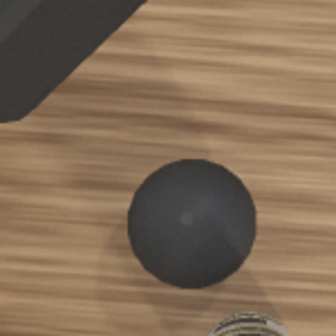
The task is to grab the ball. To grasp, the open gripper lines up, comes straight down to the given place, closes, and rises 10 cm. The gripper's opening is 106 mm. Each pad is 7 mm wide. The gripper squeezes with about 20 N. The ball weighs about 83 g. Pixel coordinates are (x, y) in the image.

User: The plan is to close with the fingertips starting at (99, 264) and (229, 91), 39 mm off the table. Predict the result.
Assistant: It slips out as the fingers close.
